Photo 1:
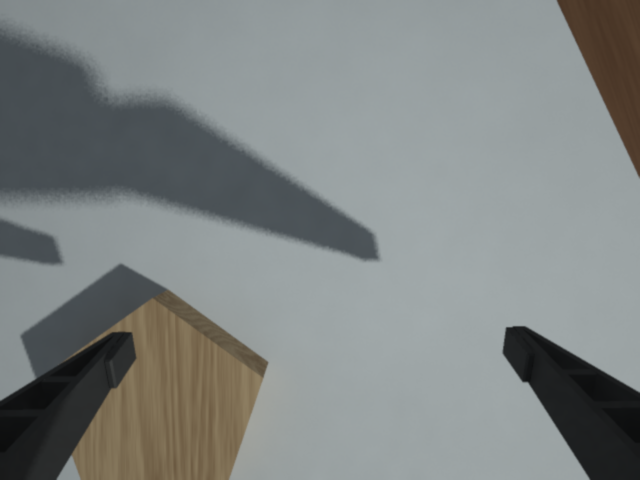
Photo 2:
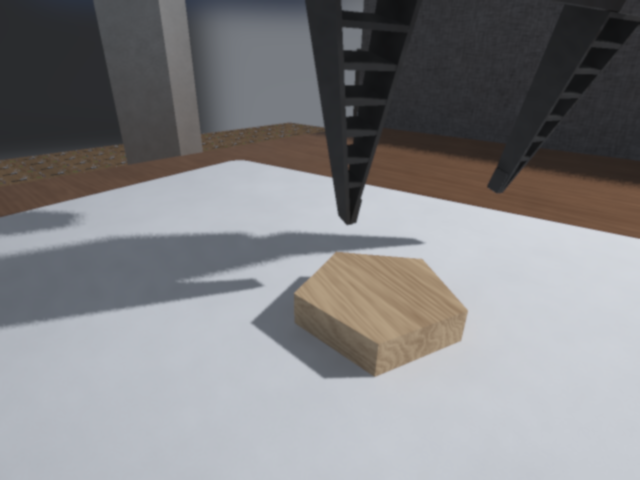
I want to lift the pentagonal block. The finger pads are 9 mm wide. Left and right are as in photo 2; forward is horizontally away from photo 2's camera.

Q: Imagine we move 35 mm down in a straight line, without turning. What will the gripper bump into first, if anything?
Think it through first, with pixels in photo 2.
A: Path of the gripper's tip: (429, 203) to (421, 256)
Height above the table: 39 mm to 4 mm
After 22 mm, a finger hits the pentagonal block at (350, 262).
Answer: The pentagonal block
